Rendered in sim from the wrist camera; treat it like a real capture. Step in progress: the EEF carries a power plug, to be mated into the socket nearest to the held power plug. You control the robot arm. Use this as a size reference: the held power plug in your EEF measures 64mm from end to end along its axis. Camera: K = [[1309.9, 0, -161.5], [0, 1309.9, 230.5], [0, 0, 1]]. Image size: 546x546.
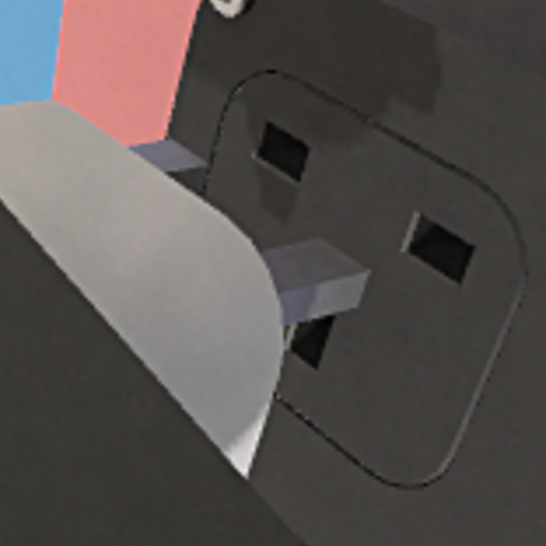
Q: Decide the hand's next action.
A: It's lined up and straight, so slide it straight in.

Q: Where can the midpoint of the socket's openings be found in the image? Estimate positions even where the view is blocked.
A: (328, 273)

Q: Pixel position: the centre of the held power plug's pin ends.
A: (237, 294)

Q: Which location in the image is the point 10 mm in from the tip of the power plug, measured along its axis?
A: (164, 312)

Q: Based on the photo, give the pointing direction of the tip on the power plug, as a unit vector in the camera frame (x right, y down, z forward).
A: [0.88, -0.16, 0.44]

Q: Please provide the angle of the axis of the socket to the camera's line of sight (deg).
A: 44.3°

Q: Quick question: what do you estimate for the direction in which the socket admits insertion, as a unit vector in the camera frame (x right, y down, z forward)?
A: [0.88, -0.16, 0.44]

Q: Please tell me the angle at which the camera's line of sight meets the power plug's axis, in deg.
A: 47.7°

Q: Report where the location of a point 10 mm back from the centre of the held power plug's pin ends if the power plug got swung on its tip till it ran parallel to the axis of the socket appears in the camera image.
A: (163, 312)

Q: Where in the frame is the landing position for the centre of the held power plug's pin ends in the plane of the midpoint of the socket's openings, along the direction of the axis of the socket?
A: (328, 272)
